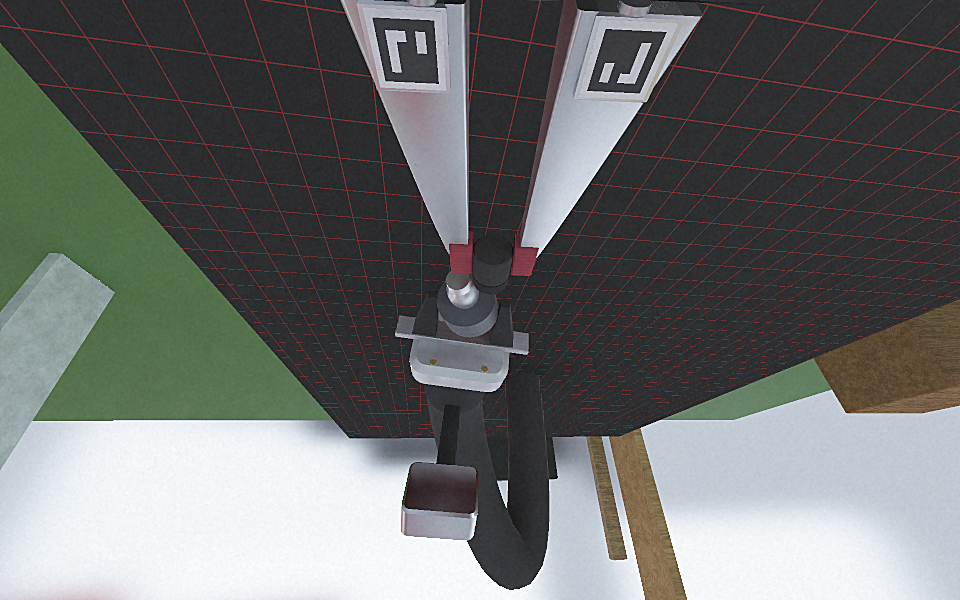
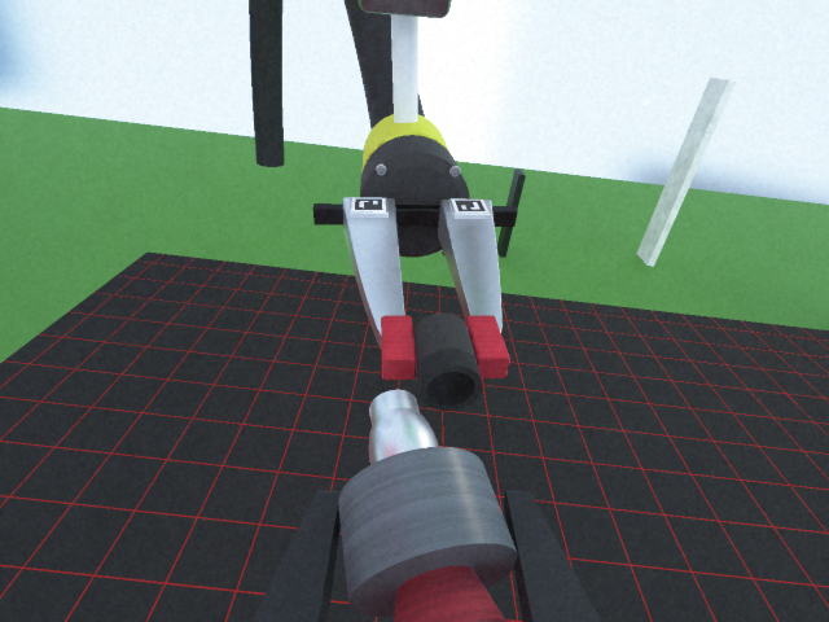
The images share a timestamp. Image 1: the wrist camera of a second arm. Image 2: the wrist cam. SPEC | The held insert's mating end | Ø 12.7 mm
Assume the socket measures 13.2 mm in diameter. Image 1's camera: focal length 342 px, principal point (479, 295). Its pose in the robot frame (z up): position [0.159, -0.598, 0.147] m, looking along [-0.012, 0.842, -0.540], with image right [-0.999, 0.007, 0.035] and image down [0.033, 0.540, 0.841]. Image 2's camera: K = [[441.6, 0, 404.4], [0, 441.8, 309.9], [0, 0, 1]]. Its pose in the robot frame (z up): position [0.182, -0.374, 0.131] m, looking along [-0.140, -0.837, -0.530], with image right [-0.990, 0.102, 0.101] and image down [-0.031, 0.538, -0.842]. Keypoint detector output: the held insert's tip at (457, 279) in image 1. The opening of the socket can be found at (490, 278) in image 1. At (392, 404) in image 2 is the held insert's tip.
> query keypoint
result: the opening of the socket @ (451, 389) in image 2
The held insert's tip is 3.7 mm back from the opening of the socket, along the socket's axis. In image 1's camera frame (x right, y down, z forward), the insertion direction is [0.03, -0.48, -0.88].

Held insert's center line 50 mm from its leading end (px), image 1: (472, 315)
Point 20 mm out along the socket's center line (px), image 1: (488, 298)
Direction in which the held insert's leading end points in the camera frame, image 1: [-0.13, -0.41, -0.90]
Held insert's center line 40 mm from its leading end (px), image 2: (431, 566)
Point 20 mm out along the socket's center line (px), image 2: (463, 451)
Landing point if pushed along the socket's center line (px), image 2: (392, 394)
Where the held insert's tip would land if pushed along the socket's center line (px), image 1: (457, 275)
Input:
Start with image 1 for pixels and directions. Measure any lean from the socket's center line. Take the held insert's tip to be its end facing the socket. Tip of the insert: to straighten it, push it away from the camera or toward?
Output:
Away
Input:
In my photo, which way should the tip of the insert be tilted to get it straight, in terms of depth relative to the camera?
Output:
Away from the camera
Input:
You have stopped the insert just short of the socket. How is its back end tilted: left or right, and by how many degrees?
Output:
Right, 9°
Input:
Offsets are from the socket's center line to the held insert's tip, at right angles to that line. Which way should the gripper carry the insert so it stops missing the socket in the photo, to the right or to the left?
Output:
It should carry it to the right.
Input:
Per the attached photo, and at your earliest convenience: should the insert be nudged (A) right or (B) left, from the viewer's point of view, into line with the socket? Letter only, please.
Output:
A
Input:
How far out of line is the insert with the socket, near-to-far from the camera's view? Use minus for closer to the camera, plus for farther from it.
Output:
+1.7 mm
